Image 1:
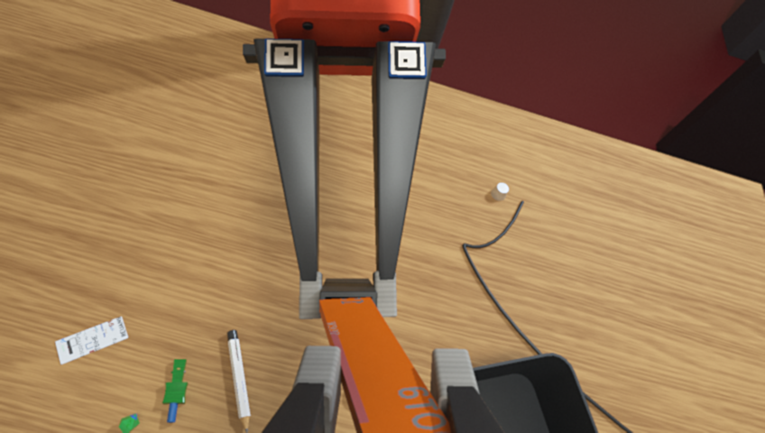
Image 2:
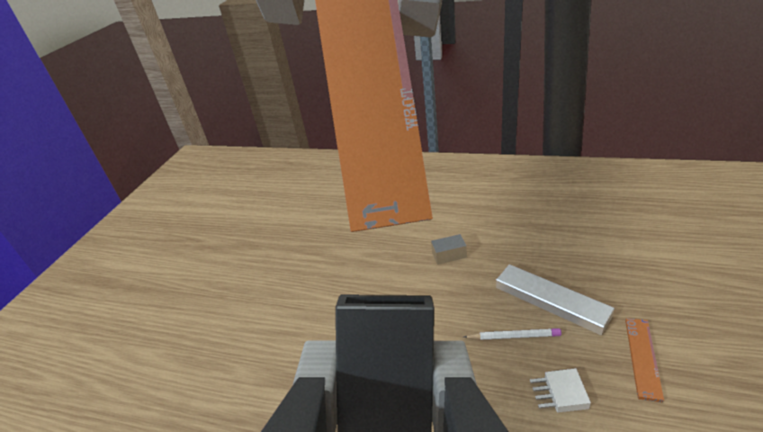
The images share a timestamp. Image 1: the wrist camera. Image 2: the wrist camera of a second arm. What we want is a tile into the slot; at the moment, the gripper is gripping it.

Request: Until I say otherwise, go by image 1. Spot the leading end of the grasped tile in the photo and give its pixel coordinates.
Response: (345, 304)

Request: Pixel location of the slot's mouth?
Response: (348, 302)

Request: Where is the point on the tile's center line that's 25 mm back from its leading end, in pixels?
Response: (357, 331)

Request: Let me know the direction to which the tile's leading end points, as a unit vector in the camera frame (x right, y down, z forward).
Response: [-0.24, -0.18, 0.95]

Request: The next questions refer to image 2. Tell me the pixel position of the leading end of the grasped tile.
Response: (391, 225)

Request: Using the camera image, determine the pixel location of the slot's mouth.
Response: (385, 300)

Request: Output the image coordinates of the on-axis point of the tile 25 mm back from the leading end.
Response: (375, 119)

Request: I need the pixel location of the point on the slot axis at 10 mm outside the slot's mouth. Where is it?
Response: (385, 260)

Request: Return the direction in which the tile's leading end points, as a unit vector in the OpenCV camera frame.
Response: [0.16, 0.99, -0.04]

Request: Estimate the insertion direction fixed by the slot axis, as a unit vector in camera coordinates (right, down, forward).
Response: [0.00, 0.98, 0.18]

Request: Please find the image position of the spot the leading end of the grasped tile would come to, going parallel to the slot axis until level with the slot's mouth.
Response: (391, 303)

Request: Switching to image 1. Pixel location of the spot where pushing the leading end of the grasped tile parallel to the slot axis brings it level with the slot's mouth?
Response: (344, 297)

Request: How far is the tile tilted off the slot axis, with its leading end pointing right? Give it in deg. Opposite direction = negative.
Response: -9

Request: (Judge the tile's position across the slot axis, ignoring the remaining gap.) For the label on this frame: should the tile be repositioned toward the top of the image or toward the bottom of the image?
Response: Bottom

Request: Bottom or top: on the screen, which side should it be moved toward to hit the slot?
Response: bottom

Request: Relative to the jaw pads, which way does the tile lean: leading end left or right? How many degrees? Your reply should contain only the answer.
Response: 15 degrees left

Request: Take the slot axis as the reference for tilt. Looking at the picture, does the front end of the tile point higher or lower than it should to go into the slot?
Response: higher

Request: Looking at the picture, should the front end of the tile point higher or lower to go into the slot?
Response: lower

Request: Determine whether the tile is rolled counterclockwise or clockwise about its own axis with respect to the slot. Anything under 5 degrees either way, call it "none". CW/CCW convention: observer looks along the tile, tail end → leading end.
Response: none

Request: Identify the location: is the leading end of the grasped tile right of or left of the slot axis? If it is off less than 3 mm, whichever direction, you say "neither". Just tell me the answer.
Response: neither

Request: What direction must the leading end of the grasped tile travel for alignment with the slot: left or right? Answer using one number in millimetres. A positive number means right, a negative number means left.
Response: 1.5

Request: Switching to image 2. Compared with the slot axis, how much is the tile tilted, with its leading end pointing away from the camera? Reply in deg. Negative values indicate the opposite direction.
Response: -13

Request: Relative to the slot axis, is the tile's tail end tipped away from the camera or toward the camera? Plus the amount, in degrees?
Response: 13 degrees away

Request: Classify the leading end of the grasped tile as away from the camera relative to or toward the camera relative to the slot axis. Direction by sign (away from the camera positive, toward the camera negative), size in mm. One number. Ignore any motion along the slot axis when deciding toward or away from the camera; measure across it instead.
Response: -2.0

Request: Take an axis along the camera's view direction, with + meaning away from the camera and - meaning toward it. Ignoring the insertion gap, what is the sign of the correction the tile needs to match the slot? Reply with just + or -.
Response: +
